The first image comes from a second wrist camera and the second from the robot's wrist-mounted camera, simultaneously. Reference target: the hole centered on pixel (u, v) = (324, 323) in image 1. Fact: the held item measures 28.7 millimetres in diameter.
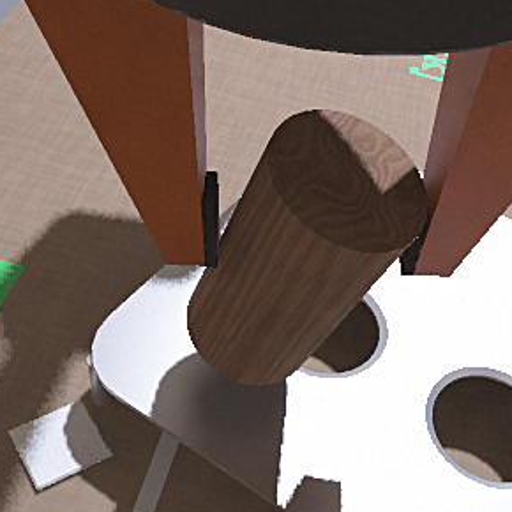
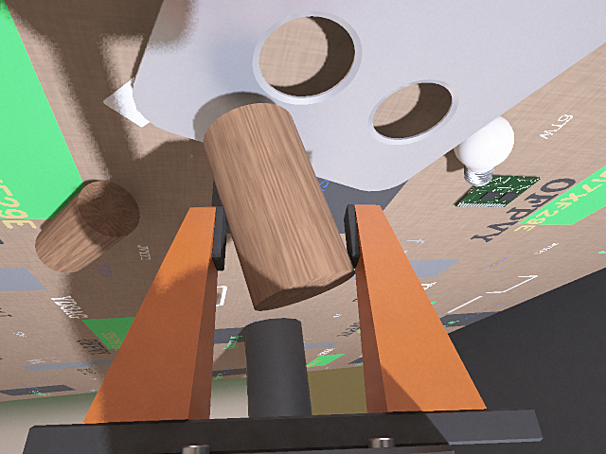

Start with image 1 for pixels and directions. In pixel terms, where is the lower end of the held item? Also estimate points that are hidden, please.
(250, 325)
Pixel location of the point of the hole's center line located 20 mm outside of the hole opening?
(340, 270)
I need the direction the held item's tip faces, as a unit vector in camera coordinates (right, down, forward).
[-0.37, 0.45, 0.81]
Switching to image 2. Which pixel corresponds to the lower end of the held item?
(249, 135)
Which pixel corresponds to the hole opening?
(307, 63)
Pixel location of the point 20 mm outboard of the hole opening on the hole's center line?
(316, 113)
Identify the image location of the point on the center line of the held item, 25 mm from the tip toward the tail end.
(274, 205)
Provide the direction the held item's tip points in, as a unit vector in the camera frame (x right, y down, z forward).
[-0.34, -0.89, 0.31]
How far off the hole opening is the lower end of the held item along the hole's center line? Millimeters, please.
14.1 mm
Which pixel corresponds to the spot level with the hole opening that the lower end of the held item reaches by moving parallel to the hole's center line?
(246, 101)
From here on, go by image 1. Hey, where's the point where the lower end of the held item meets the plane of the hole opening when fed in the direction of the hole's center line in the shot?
(244, 361)
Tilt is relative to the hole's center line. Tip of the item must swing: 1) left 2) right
2
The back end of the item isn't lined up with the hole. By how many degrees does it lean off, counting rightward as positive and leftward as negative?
+14°
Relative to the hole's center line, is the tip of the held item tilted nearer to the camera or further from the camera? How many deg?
Further, 5°
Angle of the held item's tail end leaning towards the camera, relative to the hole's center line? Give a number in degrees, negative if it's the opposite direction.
5
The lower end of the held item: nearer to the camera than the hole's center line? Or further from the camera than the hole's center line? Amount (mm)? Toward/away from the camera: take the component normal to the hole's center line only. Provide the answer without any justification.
Nearer, 16.8 mm
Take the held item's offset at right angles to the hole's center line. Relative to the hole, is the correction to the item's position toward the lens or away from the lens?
Away from the lens
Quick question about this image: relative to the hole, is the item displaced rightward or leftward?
It's displaced leftward.
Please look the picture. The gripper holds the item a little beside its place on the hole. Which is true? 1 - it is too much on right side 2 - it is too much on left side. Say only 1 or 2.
2
